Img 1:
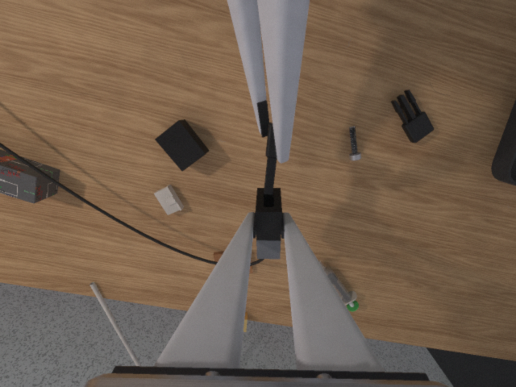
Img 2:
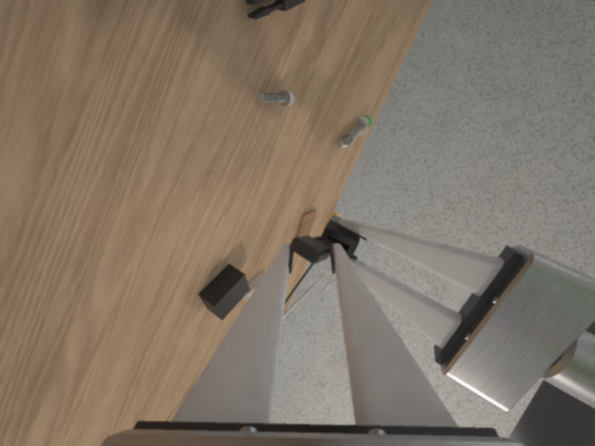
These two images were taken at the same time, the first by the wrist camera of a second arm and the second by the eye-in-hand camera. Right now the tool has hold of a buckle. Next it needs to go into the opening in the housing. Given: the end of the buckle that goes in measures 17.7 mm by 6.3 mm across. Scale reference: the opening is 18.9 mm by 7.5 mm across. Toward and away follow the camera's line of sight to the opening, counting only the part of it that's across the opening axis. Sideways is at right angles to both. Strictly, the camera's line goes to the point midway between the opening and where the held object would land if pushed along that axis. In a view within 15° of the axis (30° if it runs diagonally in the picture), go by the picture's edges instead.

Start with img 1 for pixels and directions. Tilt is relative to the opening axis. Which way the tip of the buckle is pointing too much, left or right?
It points too much to the left.
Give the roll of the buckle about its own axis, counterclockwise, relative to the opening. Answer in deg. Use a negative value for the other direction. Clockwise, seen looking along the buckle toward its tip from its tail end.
-1
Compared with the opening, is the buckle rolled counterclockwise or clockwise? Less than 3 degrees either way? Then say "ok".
ok
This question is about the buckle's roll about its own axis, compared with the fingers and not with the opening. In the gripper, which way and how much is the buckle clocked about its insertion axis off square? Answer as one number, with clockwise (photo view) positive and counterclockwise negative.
27°
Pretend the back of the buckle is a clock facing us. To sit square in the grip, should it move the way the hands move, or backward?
It should move backward, 27°.
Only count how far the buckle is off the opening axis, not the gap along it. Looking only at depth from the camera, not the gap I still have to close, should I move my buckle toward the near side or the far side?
Toward the near side.
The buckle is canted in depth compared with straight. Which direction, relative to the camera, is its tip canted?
Toward the camera
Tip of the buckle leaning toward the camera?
Yes
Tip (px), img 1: (268, 190)
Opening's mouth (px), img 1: (268, 198)
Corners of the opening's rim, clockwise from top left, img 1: (263, 191), (273, 191), (274, 207), (263, 206)
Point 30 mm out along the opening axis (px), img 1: (268, 161)
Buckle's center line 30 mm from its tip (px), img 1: (272, 150)
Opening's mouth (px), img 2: (337, 244)
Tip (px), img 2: (330, 243)
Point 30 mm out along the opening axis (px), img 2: (332, 258)
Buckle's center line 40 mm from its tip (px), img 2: (309, 249)
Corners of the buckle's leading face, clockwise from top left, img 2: (323, 235), (340, 244), (336, 251), (320, 242)
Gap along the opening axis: 3 mm
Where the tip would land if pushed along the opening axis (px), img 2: (330, 242)
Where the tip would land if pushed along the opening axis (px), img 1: (268, 194)
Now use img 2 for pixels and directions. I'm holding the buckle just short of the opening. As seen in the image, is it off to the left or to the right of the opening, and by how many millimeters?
To the left, 6 mm
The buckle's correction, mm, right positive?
6 mm
